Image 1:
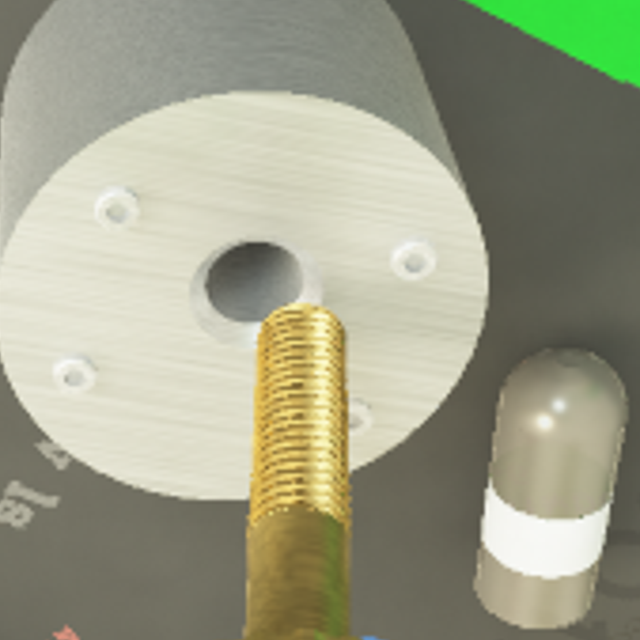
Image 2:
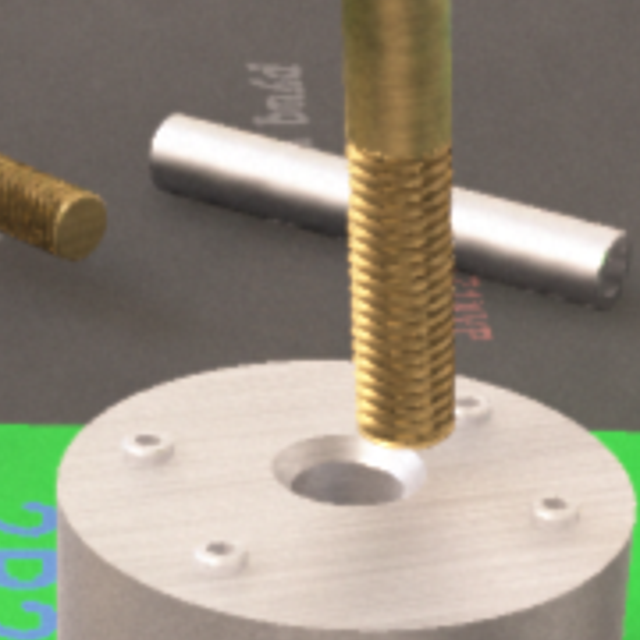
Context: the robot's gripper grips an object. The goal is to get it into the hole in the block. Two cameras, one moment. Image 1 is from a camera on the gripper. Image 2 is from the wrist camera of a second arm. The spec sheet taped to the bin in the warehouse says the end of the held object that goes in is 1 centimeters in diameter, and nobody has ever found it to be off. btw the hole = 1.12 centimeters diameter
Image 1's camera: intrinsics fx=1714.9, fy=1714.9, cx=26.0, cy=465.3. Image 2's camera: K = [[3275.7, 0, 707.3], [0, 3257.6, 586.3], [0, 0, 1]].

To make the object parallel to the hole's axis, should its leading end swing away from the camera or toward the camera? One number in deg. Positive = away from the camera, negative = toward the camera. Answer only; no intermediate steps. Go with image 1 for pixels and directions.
1
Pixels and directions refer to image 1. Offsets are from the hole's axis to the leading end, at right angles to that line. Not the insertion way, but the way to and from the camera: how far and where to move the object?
3.5 mm closer to the camera
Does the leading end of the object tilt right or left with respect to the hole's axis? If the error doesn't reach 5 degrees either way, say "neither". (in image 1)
right
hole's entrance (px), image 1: (256, 293)
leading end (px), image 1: (301, 336)
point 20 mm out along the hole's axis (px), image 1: (275, 401)
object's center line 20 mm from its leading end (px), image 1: (299, 456)
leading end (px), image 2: (406, 425)
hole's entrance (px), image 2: (349, 469)
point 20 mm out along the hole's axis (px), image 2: (358, 284)
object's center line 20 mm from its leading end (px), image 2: (401, 248)
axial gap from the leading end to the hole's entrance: 4.9 mm
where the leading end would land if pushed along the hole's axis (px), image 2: (403, 470)
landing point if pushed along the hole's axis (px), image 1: (296, 310)
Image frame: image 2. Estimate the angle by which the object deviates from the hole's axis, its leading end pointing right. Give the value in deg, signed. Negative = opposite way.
4
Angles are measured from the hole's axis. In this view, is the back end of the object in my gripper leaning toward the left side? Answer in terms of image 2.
Yes
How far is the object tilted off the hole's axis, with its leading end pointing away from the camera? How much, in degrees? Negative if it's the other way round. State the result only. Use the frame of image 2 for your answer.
6
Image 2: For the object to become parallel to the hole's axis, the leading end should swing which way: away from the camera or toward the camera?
toward
